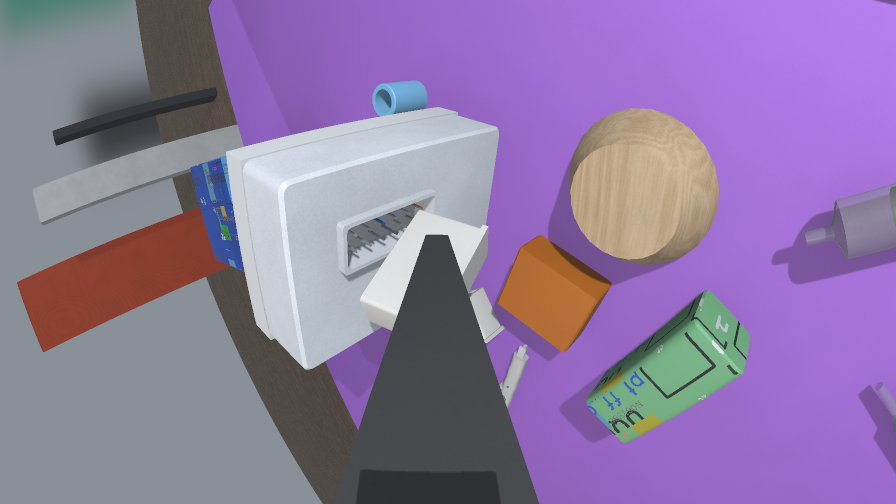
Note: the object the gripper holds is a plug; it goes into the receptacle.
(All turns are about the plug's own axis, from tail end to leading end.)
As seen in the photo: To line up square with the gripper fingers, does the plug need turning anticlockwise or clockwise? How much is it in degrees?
Clockwise, 16 degrees
